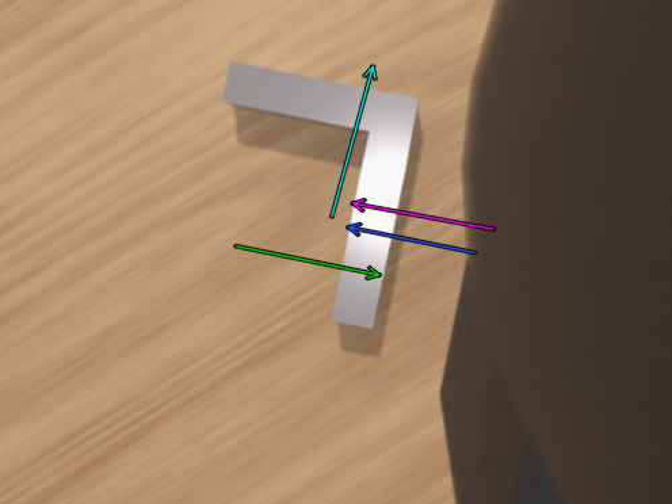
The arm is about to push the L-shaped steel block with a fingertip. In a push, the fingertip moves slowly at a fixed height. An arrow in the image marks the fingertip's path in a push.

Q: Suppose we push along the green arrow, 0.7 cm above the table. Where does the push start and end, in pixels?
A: From (235, 246) to (378, 274)

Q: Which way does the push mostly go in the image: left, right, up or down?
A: right

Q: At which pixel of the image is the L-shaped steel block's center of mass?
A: (347, 166)

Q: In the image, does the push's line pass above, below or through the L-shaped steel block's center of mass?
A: Below it

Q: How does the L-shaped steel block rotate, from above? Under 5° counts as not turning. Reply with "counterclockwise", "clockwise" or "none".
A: counterclockwise
